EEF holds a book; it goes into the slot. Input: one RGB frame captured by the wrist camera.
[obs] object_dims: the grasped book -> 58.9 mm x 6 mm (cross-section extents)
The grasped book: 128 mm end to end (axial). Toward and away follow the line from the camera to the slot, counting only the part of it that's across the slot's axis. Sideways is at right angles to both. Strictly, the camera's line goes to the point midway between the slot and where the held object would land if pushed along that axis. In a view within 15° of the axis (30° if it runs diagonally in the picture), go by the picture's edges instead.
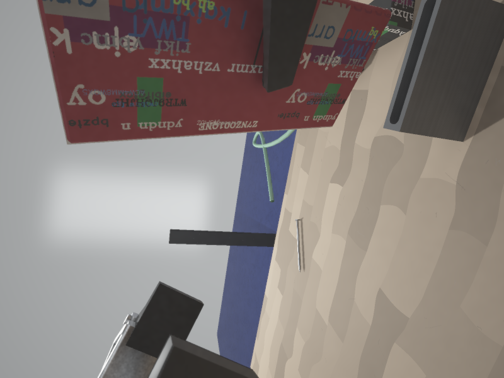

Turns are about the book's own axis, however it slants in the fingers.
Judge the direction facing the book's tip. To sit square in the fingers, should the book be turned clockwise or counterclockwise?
counterclockwise
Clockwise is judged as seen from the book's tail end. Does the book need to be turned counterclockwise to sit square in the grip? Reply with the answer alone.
no
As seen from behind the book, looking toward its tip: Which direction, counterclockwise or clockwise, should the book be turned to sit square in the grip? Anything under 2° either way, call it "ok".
clockwise
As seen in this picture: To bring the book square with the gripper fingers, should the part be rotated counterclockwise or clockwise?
clockwise
